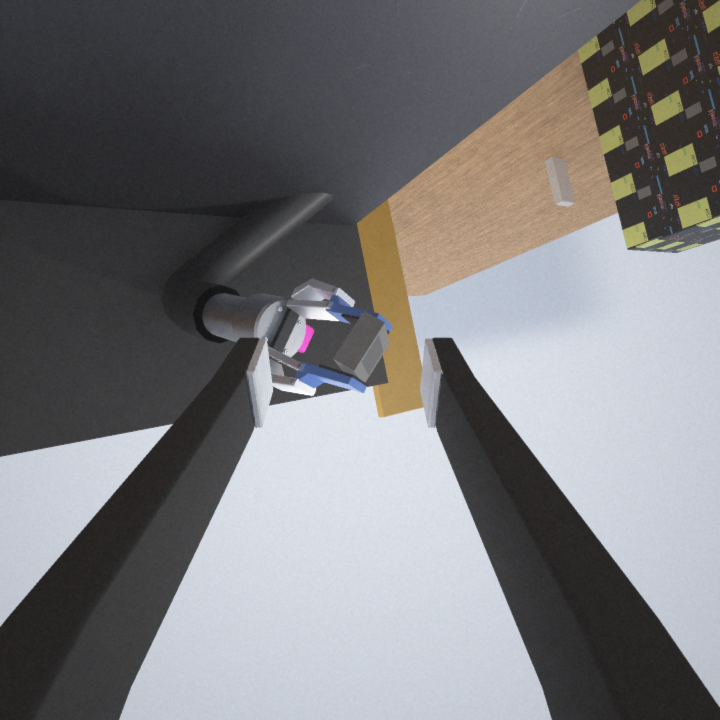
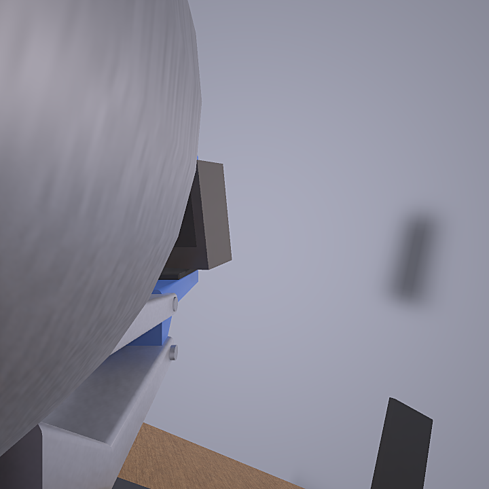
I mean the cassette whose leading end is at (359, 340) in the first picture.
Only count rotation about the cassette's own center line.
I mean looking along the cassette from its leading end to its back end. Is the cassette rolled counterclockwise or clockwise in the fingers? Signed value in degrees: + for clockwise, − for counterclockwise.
9.3
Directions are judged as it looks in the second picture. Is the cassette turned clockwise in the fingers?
no
